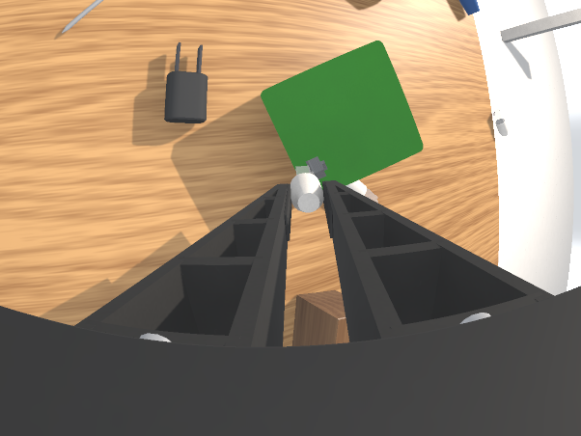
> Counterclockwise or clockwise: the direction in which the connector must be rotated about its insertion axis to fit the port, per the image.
counterclockwise
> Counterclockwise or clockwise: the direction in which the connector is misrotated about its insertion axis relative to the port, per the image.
clockwise
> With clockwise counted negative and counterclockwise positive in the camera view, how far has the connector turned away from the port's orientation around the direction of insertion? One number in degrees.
-21°
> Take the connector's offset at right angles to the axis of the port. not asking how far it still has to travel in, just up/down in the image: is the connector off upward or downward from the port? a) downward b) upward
a
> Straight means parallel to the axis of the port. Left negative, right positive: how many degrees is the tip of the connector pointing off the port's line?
-3°
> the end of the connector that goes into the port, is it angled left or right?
left
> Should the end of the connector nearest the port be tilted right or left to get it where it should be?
right
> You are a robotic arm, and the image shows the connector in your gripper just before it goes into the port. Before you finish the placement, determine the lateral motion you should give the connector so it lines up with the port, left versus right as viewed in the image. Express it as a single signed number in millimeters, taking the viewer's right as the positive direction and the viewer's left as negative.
+7.3 mm
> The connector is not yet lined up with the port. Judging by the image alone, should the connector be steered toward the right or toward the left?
Toward the right
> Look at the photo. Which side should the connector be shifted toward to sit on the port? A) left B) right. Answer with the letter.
B
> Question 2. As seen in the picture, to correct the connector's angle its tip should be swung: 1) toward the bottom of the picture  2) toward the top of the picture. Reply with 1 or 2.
1
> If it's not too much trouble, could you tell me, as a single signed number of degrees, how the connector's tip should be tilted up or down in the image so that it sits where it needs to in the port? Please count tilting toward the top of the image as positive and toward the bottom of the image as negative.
-2°
